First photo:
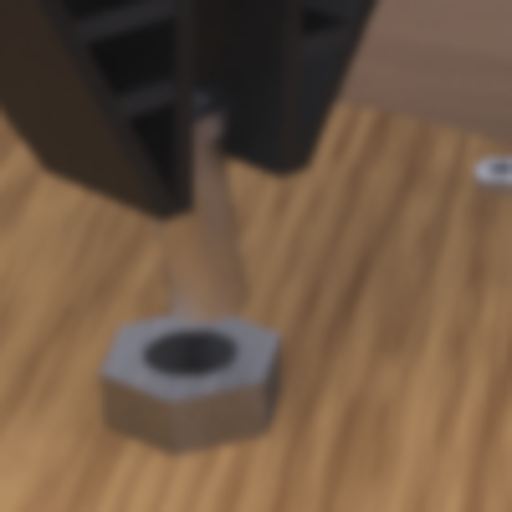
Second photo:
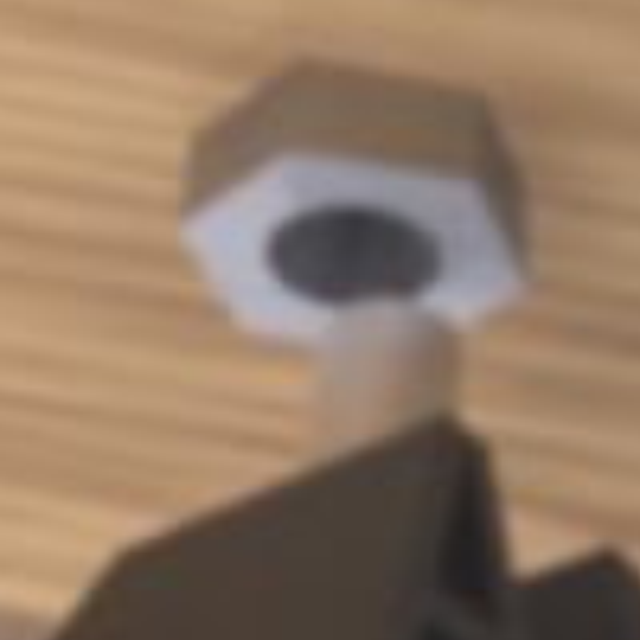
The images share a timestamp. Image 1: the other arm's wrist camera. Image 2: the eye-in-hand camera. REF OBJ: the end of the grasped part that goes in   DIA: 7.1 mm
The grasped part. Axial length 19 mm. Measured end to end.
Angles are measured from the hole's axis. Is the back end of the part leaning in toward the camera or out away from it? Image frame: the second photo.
toward
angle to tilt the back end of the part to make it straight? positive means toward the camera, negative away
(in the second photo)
-6°
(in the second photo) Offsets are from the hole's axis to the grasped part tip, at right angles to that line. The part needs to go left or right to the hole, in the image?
Left
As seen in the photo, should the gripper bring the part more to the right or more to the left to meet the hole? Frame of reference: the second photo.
It should bring it more to the left.
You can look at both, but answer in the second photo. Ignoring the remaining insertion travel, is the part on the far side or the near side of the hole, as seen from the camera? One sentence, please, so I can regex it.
It is on the far side.
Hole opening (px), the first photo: (190, 352)
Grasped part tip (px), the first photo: (209, 303)
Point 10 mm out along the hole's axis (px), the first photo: (184, 251)
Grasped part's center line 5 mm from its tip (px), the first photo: (200, 253)
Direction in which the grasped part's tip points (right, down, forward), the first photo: [0.09, 0.80, 0.59]
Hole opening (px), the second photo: (353, 259)
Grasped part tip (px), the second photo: (390, 348)
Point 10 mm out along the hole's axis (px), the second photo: (337, 437)
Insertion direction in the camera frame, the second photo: [0.06, -0.83, 0.55]
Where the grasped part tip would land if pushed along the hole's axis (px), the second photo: (395, 283)
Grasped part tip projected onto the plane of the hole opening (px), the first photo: (211, 340)
